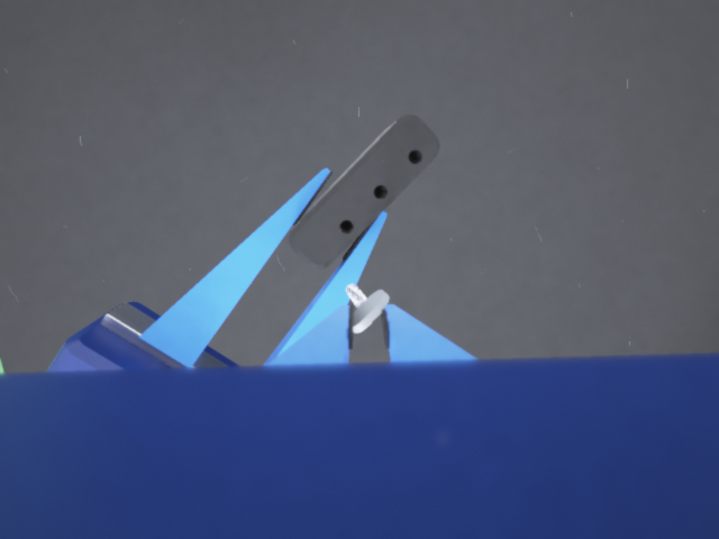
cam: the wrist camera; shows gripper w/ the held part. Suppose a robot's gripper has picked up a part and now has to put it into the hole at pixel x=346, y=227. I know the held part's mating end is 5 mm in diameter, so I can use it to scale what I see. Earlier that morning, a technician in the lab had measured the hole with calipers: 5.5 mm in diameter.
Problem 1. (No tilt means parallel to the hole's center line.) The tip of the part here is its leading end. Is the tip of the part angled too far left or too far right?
Too far left

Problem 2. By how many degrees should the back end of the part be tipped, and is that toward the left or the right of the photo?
6°, toward the left.

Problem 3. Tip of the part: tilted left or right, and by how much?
Left by 6°

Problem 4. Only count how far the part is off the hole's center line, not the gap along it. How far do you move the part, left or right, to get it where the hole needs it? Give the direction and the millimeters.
2 mm left

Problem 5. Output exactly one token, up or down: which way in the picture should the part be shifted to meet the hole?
up

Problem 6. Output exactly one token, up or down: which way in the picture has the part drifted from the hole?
down

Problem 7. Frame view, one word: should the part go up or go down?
up
